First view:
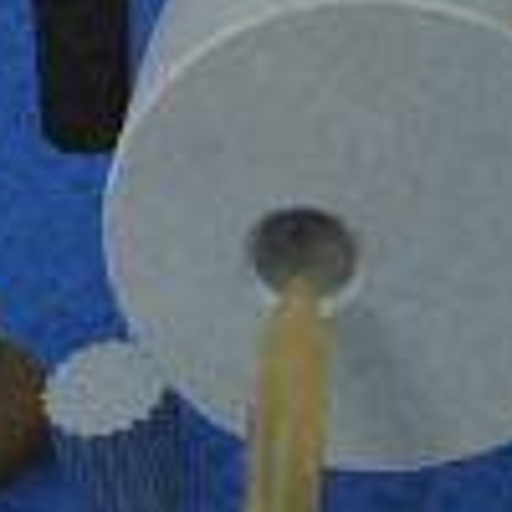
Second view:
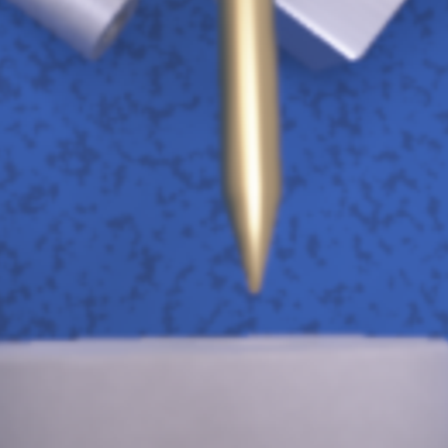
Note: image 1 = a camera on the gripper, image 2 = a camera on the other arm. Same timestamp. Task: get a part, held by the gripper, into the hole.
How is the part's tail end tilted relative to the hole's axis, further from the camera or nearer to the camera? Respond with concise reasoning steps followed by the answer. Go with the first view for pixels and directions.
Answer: Tip at [301, 270]
20 mm back along its center line: [283, 455]
If it were straight, that would be at [284, 417]
The difference has a component of 40.2 px further from the camera
At about 12.33 px/mm, that's 40.2 / 12.33 = 3.3 mm
Its tail end leans asin(3.3 / 20) = 9° that way, so its tip points nearer to the camera
Answer: Further
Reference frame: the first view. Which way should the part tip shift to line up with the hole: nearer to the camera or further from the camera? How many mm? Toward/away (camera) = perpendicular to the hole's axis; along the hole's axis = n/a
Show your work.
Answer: The first view: tip at [301, 270], hole at [304, 262]
The second view: tip at [254, 291], hole at [256, 342]
Let g be the gap along the axis, d the offset away from the first view's camera, and s the offset to the right in the first view
s ≈ -0.2 mm
In the first view it looks 0.6 mm out along the axis: 0.5 g + 0.87 d = 0.6
In the second view it looks 4.0 mm out along the axis: 1.0 g + 0.03 d = 4.0
Solving: g = 4.0 mm, d = -1.6 mm
Answer: Further, 1.6 mm
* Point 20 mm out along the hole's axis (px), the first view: [287, 404]
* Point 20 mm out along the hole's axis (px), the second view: [248, 102]
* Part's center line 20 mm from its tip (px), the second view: [247, 61]
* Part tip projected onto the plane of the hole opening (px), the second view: [256, 343]
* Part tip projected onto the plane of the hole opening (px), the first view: [304, 244]
